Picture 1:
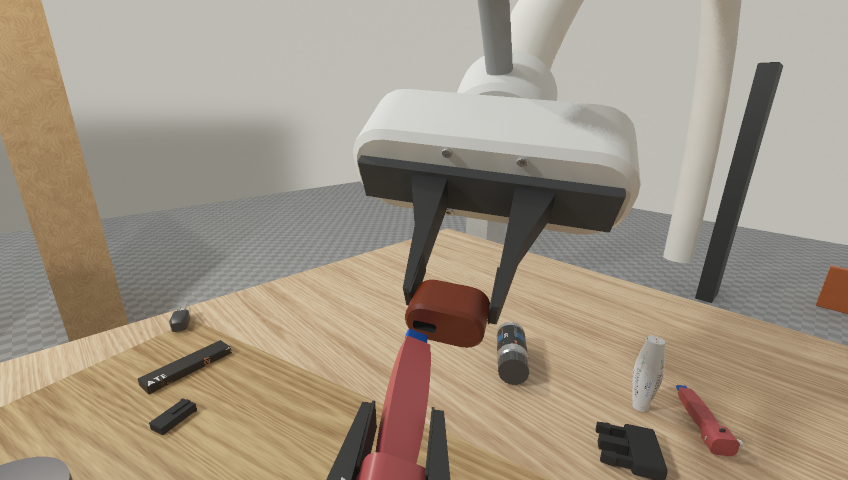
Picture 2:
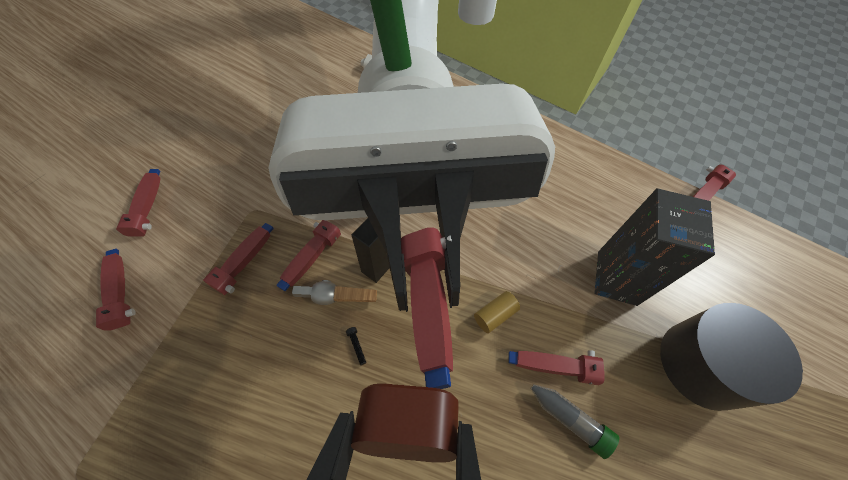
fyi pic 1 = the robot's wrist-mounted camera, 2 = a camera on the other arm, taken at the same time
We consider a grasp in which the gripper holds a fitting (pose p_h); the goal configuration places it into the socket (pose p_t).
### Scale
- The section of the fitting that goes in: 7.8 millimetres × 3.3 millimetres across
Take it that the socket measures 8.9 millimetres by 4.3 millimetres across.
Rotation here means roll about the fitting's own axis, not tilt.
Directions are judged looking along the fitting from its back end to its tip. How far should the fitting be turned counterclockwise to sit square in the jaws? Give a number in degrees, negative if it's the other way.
21.7

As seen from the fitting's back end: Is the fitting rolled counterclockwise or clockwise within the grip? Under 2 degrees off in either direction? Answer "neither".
Clockwise

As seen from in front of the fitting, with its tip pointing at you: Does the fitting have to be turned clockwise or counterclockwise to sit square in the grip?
Clockwise
